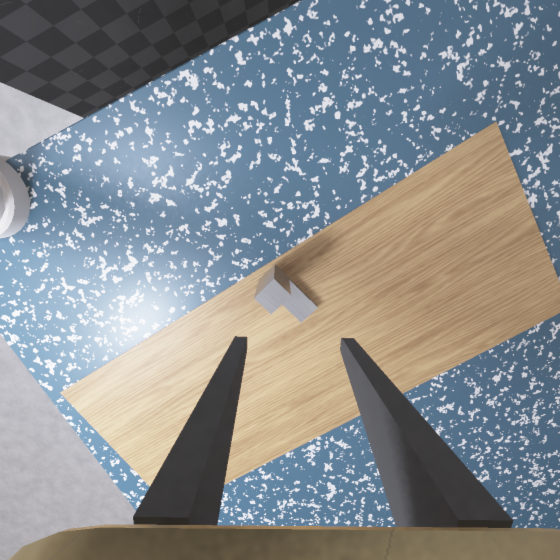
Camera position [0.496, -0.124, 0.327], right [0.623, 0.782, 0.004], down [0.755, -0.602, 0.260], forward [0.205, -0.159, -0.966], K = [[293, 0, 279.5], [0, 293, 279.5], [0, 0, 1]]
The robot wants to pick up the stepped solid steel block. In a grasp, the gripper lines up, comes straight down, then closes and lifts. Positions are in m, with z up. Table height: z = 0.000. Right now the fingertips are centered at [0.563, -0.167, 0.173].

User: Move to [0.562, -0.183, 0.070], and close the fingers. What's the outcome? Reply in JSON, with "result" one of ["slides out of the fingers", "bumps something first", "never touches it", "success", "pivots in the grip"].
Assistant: {"result": "never touches it"}

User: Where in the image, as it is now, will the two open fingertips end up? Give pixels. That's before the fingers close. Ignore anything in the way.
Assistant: [245, 299] and [303, 300]

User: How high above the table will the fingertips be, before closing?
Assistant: 0.070 m
